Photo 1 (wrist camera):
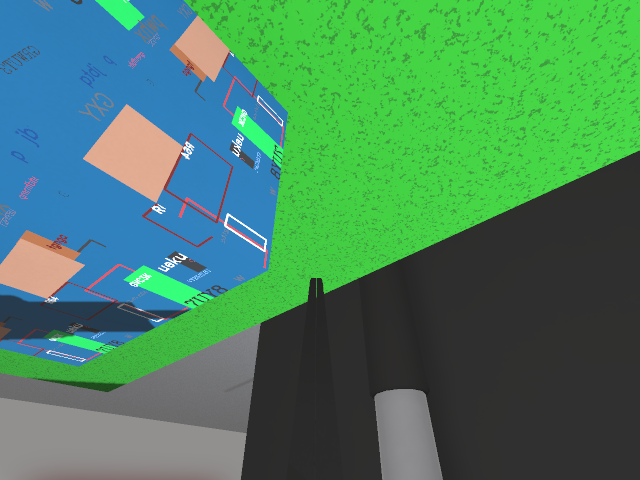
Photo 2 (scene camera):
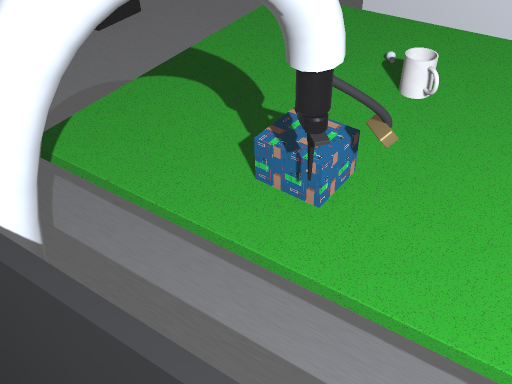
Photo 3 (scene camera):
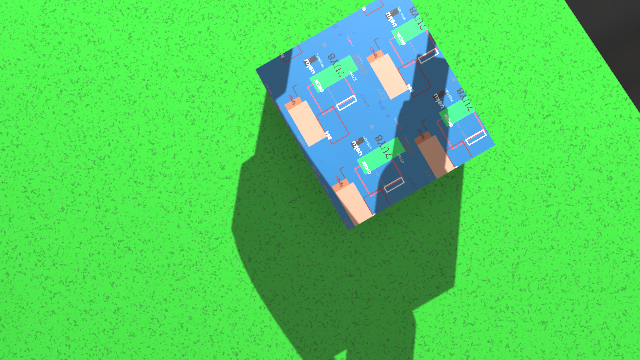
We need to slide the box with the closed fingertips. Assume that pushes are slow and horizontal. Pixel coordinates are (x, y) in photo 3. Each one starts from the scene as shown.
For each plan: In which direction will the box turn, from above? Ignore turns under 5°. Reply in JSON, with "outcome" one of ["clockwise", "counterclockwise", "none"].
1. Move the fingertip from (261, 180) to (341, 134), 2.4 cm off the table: {"outcome": "none"}
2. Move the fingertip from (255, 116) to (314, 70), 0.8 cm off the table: {"outcome": "clockwise"}
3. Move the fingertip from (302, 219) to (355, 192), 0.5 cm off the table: {"outcome": "counterclockwise"}
